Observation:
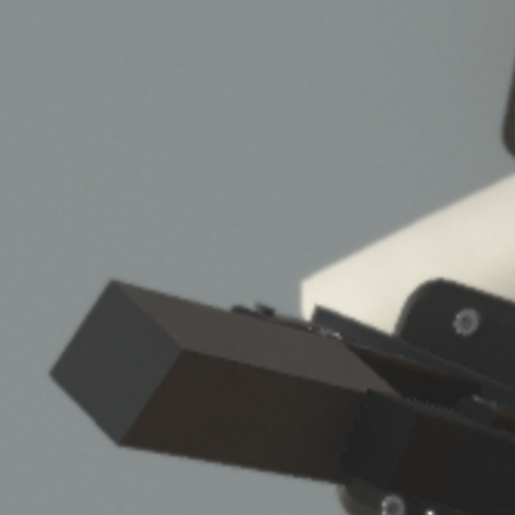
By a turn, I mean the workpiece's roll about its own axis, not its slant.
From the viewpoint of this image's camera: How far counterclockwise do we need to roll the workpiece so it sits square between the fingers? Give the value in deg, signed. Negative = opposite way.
16
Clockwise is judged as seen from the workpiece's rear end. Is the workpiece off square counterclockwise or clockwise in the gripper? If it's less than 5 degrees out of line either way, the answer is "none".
counterclockwise
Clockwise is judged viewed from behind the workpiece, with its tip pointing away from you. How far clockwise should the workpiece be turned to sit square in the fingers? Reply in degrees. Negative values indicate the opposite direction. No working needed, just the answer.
16
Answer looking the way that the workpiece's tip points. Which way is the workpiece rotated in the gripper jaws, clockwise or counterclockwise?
counterclockwise
